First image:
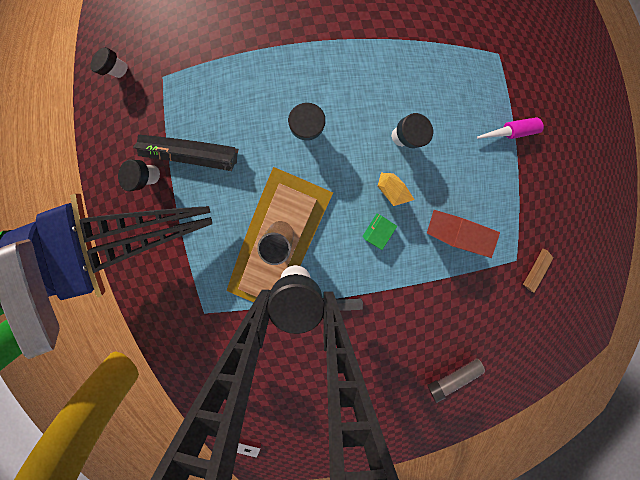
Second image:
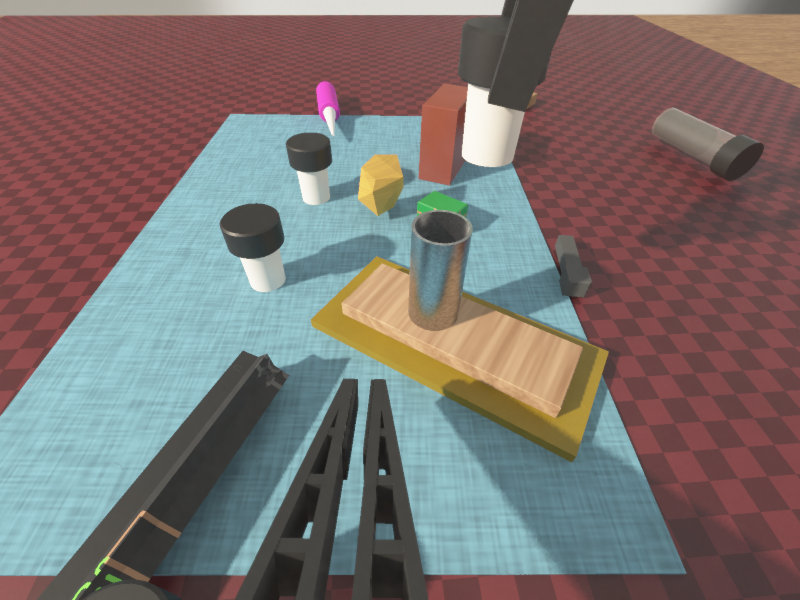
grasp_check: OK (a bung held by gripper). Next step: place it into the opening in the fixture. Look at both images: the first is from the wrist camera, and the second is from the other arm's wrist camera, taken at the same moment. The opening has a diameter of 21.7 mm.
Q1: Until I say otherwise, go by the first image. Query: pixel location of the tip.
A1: [295, 279]

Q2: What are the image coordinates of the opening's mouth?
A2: [273, 249]

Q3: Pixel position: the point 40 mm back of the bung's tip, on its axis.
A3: [296, 309]

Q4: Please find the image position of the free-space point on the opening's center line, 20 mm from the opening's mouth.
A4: [270, 257]

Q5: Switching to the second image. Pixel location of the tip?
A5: [487, 155]

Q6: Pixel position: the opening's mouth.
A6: [442, 226]

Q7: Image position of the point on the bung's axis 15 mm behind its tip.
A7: [494, 114]

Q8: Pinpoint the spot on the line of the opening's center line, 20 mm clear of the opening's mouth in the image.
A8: [446, 180]

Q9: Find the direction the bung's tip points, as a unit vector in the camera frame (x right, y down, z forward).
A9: [-0.02, 0.73, 0.68]

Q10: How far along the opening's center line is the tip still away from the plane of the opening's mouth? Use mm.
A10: 23 mm

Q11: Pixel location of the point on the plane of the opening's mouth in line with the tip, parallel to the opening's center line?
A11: [478, 207]

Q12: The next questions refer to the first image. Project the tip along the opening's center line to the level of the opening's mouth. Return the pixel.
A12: [296, 267]

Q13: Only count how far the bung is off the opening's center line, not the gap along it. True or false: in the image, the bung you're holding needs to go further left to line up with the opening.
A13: True

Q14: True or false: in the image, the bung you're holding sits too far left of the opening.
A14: False

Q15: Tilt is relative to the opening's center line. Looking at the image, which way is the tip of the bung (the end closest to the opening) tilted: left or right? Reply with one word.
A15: left

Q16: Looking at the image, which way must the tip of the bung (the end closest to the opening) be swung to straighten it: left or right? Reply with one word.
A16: right

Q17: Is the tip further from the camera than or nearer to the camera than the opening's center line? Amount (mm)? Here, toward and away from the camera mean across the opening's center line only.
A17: further, 9 mm

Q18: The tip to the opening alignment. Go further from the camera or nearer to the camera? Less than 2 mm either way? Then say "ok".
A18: nearer

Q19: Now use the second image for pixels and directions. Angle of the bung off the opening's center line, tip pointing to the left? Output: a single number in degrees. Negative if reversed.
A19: 0
